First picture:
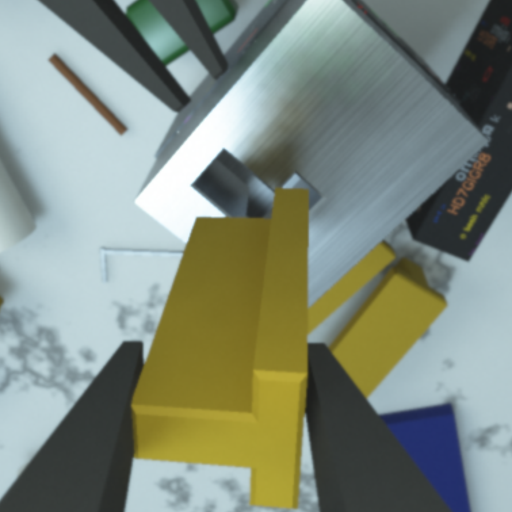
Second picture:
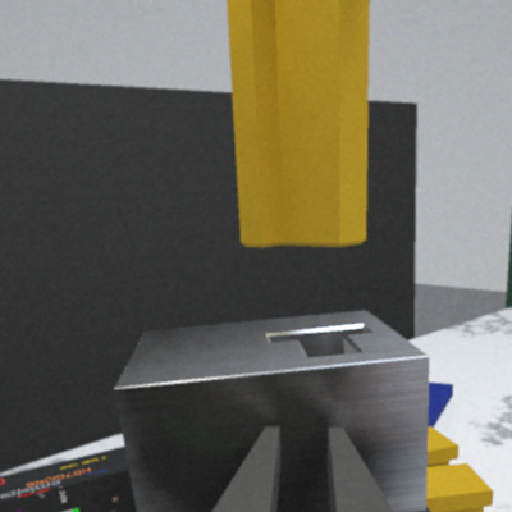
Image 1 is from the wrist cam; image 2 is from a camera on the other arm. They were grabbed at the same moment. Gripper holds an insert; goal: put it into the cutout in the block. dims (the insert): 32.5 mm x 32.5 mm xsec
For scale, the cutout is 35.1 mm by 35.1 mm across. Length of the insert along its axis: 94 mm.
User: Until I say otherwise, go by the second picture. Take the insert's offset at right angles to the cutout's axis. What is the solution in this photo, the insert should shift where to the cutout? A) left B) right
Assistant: B
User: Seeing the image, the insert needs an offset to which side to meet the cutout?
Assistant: The right
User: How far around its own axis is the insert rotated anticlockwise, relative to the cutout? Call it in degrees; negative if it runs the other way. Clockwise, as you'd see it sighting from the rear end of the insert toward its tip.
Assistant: 40
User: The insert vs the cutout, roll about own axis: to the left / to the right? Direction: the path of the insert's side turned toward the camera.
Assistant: right
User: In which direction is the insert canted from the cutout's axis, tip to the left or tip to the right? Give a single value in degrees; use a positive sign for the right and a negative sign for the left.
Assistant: -2
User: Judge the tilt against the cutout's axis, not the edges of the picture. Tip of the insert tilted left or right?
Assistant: Left
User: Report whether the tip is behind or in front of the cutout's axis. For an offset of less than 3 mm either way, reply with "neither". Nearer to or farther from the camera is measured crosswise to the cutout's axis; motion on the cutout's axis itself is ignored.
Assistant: neither
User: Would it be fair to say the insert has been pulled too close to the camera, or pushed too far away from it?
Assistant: pushed
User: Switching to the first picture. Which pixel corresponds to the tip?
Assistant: (250, 237)
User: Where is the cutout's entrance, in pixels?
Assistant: (247, 201)
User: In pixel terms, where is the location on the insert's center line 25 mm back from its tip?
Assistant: (244, 275)
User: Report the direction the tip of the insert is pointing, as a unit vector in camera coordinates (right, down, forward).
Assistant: [0.14, -0.48, 0.87]
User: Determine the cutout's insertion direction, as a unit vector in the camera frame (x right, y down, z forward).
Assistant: [0.11, -0.46, 0.88]
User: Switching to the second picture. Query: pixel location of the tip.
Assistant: (312, 244)
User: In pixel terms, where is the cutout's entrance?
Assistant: (324, 340)
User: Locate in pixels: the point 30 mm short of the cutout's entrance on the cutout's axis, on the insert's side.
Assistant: (319, 250)
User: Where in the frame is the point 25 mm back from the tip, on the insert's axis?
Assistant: (310, 160)
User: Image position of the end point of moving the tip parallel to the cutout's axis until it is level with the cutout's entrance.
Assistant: (317, 340)
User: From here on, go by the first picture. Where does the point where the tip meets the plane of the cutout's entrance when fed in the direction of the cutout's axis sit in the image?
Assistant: (255, 199)
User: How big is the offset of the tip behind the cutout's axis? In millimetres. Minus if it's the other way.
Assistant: -1.1
